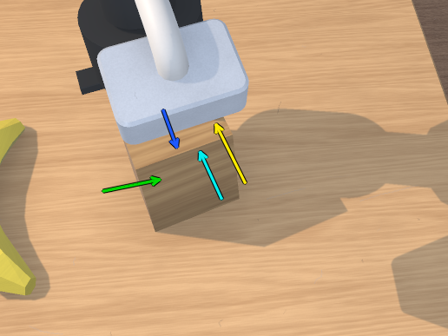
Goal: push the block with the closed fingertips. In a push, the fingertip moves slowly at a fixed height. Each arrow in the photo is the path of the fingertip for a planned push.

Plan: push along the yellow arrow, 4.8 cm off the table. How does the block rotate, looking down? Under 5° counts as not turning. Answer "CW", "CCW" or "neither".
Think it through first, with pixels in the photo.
The push goes from [245, 182] to [216, 124].
In the photo, it goes mostly up.
The center of mass is at [179, 154]. Projected to the push's height, it's at [176, 141].
The push's line passes right of the center of mass.
Pushing up, right of the center of mass, turns it counterclockwise.
Answer: CCW
